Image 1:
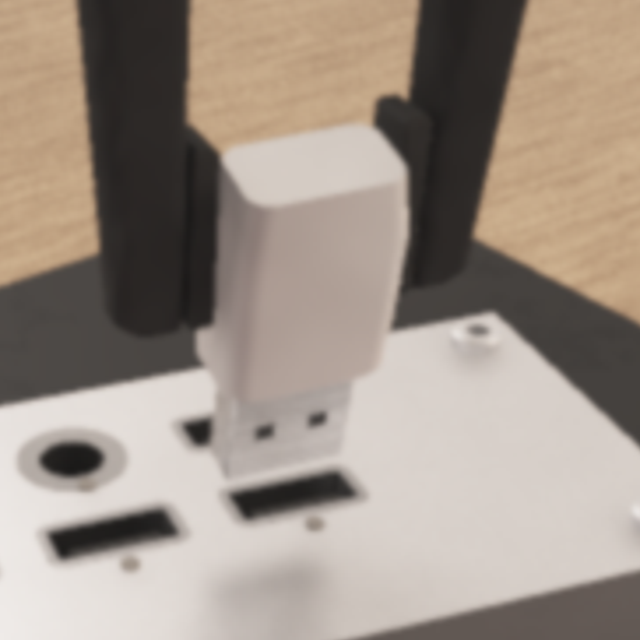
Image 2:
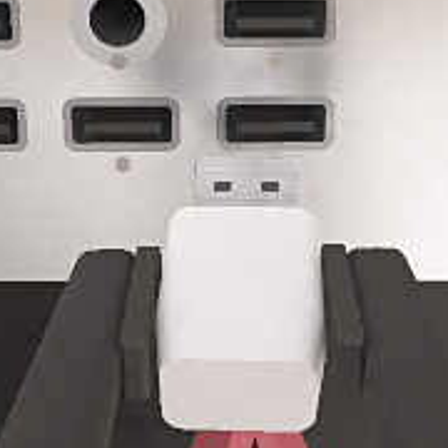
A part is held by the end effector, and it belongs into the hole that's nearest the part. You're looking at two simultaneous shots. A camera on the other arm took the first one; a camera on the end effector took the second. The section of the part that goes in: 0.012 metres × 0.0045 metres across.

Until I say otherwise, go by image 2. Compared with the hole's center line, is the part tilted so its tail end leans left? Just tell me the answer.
yes
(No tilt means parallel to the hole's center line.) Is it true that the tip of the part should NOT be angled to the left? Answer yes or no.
no
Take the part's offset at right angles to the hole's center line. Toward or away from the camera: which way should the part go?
Toward the camera
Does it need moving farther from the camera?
No.
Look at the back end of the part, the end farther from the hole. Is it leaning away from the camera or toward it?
Away
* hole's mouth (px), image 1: (292,495)
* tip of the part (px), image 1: (275,453)
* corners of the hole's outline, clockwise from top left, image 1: (226,493), (338,469), (360,497), (245,522)
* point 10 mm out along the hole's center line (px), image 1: (300,411)
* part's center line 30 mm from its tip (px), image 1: (311,184)
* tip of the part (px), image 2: (247,172)
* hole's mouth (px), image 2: (275,123)
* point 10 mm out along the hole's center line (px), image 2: (278,158)
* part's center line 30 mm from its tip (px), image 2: (238,378)
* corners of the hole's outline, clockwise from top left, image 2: (225,104), (325,104), (325,142), (225,142)
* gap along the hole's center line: 8 mm
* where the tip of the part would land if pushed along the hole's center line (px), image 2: (246,144)
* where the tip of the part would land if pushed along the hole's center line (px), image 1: (271,518)
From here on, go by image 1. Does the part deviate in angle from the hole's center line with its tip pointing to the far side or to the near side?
far side
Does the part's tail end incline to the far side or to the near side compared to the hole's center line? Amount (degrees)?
near side, 10°
